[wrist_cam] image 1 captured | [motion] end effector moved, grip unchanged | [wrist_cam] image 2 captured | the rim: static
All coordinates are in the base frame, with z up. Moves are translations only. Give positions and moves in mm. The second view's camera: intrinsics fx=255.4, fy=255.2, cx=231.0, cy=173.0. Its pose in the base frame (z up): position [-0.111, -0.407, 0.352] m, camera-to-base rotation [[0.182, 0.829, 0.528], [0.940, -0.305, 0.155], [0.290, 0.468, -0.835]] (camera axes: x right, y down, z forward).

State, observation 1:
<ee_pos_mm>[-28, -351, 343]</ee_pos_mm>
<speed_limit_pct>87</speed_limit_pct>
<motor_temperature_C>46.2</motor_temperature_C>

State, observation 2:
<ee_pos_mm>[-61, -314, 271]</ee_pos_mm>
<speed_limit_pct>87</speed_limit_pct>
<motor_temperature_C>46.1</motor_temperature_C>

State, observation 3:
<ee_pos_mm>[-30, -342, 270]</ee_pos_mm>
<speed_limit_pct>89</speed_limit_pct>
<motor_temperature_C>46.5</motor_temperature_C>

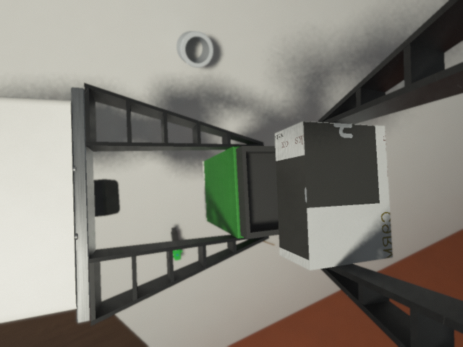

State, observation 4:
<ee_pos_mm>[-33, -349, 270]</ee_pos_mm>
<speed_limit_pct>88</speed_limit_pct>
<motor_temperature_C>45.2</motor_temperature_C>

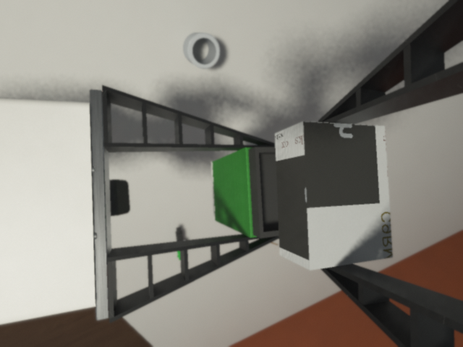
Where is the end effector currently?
[-33, -349, 270]

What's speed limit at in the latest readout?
88%

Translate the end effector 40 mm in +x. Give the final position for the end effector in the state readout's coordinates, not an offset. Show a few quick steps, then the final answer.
Now at [-33, -349, 270]
Move by [40, 0, 0]
x: -33 + 40 = 7
y: -349 + 0 = -349
z: 270 + 0 = 270
=> [7, -349, 270]

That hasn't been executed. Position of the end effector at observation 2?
[-61, -314, 271]
